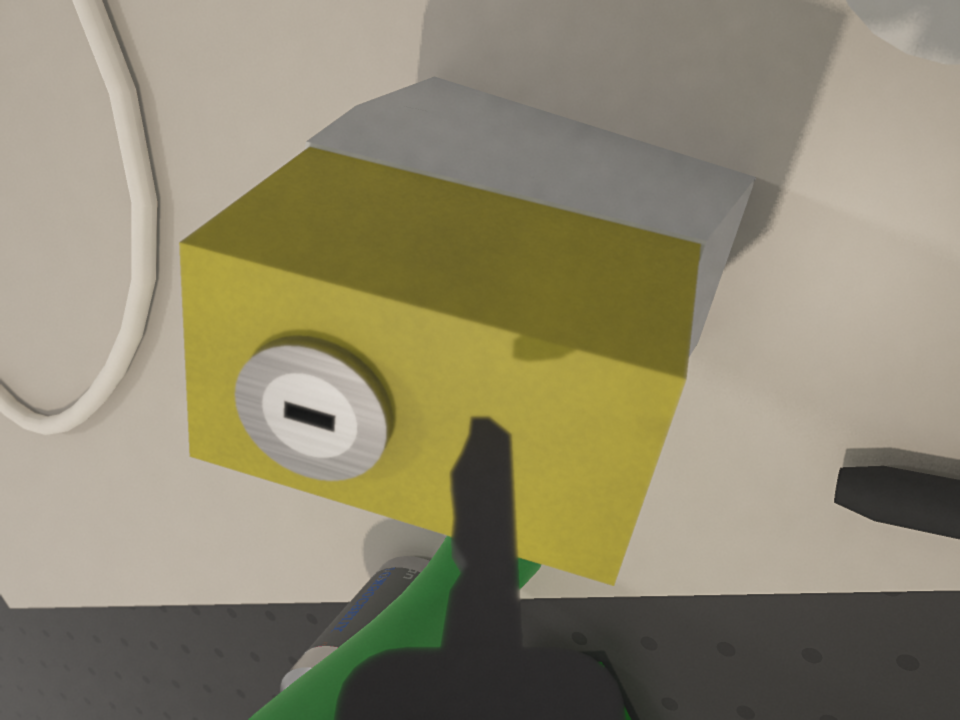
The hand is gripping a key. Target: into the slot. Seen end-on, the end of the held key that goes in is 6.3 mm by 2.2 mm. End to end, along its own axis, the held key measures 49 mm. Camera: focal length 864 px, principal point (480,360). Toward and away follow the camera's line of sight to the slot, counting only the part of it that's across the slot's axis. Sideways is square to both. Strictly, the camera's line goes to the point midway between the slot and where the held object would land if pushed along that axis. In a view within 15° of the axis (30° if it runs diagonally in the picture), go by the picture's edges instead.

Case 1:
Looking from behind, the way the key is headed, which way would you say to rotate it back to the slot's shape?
Clockwise.
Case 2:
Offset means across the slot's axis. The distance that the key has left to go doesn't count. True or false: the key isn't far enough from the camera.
True
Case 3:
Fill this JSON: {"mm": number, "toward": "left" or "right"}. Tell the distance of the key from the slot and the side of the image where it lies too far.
{"mm": 16.7, "toward": "right"}
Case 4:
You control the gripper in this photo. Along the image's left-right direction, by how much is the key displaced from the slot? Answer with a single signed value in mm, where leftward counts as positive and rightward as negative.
-16.7 mm
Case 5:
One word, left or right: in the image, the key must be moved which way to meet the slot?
left
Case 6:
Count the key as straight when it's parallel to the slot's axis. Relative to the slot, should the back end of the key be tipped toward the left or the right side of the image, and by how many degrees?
Toward the left side, 13 degrees
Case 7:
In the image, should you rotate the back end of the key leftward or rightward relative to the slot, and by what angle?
Leftward, 13°
